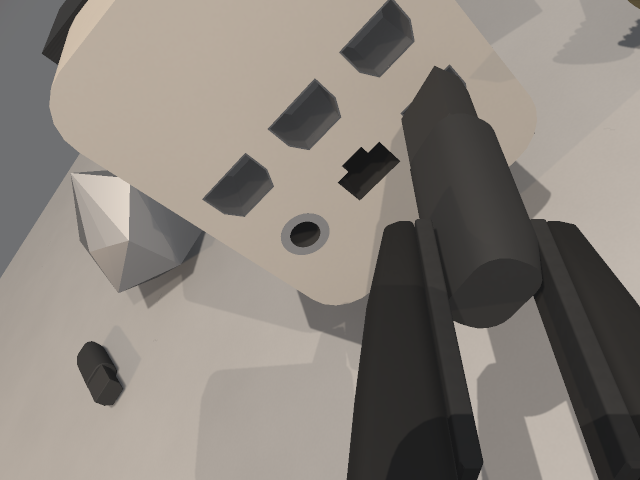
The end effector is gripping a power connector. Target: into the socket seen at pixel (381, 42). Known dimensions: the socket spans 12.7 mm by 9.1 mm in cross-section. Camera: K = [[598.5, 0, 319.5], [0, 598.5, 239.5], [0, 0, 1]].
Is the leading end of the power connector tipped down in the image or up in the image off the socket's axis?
Up
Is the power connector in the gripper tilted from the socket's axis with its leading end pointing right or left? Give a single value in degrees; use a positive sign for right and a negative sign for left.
14
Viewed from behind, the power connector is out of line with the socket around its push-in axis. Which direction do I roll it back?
Clockwise
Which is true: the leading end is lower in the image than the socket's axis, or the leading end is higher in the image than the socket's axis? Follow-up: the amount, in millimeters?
Lower, 9.2 mm
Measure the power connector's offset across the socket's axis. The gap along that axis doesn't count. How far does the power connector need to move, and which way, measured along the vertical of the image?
9.2 mm toward the top
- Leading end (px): (436,101)
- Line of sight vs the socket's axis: 26°
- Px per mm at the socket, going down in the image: 5.3
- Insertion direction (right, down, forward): [-0.24, -0.56, 0.79]
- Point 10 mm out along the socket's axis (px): (399,59)
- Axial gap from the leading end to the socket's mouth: 8.2 mm
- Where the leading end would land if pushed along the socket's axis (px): (420,85)
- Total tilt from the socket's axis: 16°
